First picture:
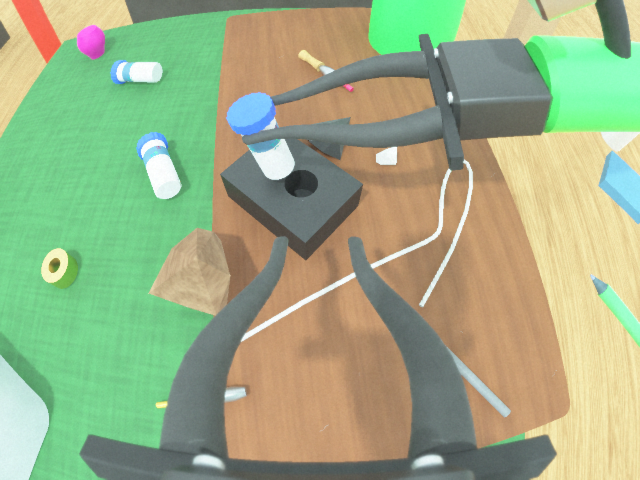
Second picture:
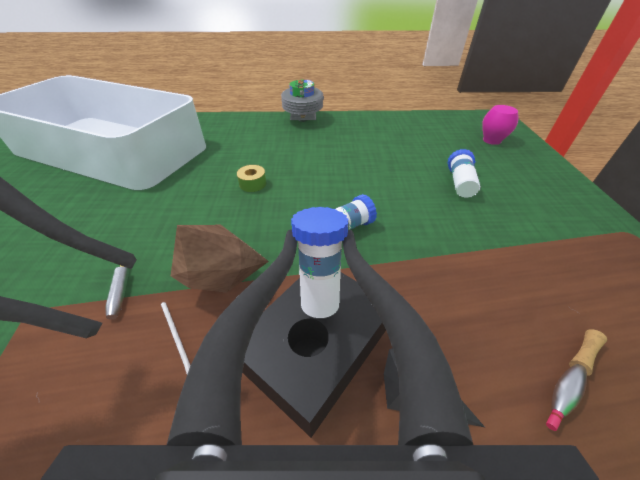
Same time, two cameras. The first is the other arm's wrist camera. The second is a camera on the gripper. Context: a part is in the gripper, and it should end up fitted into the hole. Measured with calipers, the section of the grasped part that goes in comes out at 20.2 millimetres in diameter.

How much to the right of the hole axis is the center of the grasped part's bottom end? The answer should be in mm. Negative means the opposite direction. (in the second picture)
+6.7
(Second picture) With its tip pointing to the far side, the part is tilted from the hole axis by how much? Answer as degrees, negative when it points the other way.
-14
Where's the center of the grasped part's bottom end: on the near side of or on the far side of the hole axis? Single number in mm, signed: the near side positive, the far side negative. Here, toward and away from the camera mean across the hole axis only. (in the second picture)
-13.7
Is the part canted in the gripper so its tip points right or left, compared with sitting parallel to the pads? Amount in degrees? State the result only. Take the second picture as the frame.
0°
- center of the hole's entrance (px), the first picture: (301, 183)
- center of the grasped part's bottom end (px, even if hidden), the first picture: (279, 167)
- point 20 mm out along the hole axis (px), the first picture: (300, 163)
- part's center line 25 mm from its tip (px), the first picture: (265, 141)
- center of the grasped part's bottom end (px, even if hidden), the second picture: (320, 305)
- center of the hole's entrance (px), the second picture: (308, 336)
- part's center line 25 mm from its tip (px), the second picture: (320, 267)
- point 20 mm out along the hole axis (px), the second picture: (307, 316)
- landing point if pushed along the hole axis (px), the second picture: (320, 313)
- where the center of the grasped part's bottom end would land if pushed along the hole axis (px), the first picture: (280, 174)
